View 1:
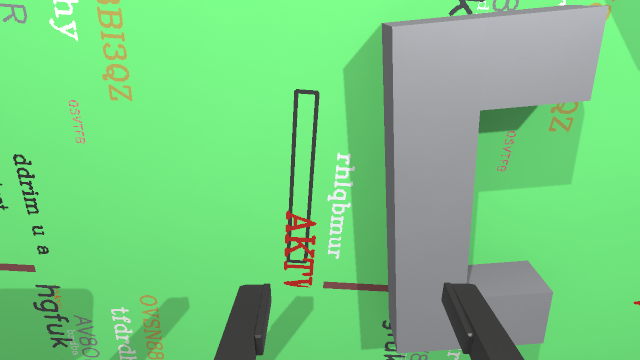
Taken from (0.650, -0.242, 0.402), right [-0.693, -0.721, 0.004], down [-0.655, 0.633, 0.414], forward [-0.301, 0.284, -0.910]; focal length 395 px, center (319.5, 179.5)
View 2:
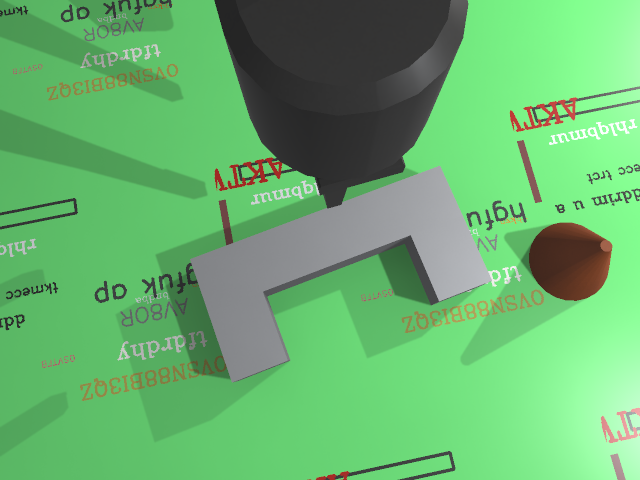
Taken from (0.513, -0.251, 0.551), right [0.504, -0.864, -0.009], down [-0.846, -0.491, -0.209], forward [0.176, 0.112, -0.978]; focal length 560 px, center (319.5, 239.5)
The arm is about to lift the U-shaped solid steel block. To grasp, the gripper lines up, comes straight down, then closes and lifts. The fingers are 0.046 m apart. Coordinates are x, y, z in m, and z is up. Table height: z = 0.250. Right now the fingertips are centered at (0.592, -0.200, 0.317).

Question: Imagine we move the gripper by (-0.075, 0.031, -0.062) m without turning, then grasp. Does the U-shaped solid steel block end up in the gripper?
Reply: No.

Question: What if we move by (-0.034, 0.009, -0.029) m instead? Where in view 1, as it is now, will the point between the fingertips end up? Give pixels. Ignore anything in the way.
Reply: (393, 304)
